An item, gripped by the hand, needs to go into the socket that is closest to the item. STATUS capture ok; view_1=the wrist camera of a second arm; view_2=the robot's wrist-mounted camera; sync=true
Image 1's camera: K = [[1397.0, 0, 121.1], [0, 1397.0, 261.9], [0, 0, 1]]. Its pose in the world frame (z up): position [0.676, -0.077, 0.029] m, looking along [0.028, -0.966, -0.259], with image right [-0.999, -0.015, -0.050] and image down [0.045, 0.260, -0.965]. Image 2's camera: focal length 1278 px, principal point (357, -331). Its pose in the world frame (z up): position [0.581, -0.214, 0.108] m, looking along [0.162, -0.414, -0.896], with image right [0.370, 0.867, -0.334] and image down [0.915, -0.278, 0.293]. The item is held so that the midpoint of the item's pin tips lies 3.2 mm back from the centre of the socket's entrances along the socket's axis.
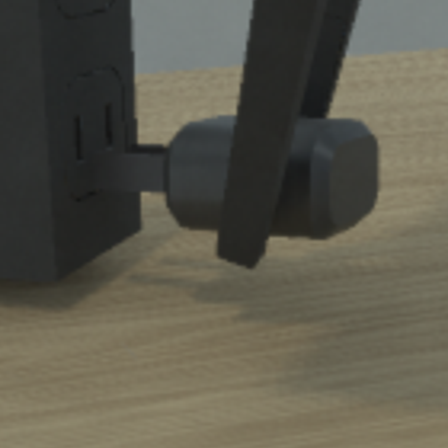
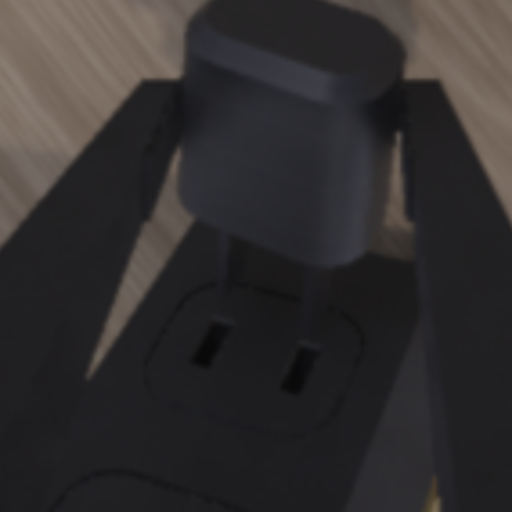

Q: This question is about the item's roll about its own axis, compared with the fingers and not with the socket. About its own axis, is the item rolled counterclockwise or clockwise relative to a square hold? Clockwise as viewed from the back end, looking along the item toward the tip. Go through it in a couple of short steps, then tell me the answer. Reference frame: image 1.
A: Across its tip, its midline runs from (113, 147) to (113, 183)
Square in the fingers, that would run from (109, 150) to (117, 180)
So it's rolled about 23° clockwise
So: clockwise
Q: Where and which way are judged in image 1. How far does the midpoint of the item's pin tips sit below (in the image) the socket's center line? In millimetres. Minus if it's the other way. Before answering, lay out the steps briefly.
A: Tip at (113, 165), socket at (95, 132)
Gap along the axis ≈ 3.2 mm
Pushed straight in, it lands at (96, 165)
Its miss has a component of 32.5 px down in the image
Scale that way ≈ 5.65 px/mm
Offset = 32.5 / 5.65 = 5.8 mm
So: 5.8
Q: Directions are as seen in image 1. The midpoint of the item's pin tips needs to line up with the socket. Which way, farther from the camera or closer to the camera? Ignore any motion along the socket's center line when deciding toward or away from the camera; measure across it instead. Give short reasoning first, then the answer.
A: Image 1: tip at (113, 165), socket at (95, 132)
Image 2: tip at (272, 302), socket at (254, 354)
Let g be the gap along the axis, d the offset away from image 1's camera, and s the offset downward in image 1
s ≈ 5.8 mm
In image 1 it looks 3.4 mm out along the axis: 0.91 g + 0.42 d - 0.01 s = 3.4
In image 2 it looks 2.6 mm across the axis (right is positive): -0.8 d + 0.6 s = 2.6
Solving: g = 3.3 mm, d = 1.1 mm
So: closer
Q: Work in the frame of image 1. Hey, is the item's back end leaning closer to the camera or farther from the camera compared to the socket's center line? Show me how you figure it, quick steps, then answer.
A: If it were straight, the item would be seen about 66° from end-on
It's seen about 60° from end-on
Its back end leans 66 - 60 = 6° closer to the camera, so its tip points farther from the camera
So: closer
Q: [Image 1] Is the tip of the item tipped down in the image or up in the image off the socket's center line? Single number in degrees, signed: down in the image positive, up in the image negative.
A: -1
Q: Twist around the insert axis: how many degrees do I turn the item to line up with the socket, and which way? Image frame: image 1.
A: 4°, counterclockwise
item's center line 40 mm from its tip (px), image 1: (325, 177)
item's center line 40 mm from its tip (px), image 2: (294, 59)
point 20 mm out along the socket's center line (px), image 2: (249, 231)
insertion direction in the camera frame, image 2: [0.01, 0.95, 0.31]
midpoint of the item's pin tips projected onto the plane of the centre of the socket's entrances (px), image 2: (272, 321)
